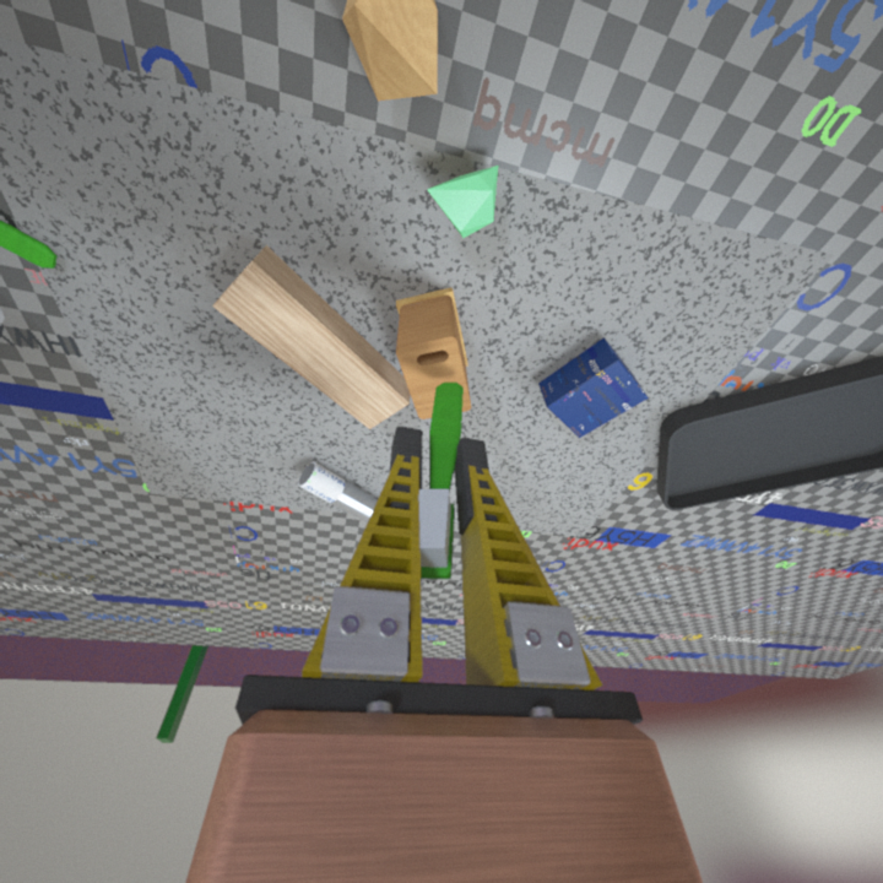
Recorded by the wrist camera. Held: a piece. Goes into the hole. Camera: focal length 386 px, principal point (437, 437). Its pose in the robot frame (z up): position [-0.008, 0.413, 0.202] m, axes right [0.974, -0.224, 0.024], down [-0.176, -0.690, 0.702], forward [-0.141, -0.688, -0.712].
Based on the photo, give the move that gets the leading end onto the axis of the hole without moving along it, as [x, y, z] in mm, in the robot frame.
[-5.3, 12.9, 0.0]
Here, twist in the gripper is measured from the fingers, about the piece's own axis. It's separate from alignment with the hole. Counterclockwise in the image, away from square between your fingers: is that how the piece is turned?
Yes
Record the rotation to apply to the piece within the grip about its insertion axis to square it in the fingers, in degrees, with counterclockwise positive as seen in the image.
-20°
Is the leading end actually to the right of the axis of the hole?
yes
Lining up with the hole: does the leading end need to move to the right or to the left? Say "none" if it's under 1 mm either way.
left
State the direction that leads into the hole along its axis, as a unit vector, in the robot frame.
[0.00, 0.00, -1.00]
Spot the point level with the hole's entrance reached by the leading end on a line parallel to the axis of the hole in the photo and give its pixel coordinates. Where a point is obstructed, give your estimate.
(449, 377)
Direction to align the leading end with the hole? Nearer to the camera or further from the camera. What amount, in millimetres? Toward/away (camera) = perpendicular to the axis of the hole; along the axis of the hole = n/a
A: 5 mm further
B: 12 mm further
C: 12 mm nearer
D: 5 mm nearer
C
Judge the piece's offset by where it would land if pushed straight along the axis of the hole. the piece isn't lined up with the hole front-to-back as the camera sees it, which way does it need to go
forward, toward the camera
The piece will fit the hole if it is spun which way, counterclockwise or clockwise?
counterclockwise
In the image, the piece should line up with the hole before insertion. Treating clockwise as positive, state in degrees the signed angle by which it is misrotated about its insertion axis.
+8°
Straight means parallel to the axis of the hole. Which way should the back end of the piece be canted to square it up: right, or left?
It should be canted right.
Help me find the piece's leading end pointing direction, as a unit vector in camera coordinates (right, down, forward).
[0.08, -0.64, 0.76]
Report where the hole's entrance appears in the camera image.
(432, 358)
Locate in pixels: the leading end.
(449, 384)
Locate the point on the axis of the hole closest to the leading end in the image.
(432, 364)
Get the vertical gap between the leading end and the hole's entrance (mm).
5
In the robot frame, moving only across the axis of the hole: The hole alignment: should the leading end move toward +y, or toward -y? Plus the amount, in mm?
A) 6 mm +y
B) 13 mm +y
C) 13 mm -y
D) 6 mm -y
B
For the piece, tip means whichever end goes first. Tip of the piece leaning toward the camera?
No
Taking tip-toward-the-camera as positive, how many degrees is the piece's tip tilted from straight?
-5 degrees
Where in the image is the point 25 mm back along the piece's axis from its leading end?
(446, 415)
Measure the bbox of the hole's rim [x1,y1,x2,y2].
[416, 350, 448, 365]
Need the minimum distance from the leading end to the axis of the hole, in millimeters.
14
